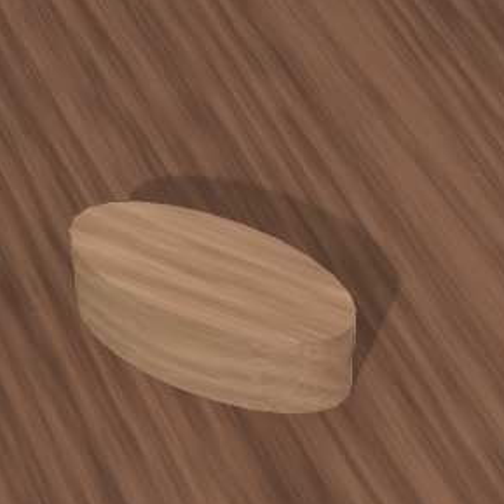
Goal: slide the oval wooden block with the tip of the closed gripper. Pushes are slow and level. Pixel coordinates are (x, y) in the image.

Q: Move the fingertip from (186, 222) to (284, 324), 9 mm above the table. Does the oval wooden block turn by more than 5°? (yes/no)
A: yes
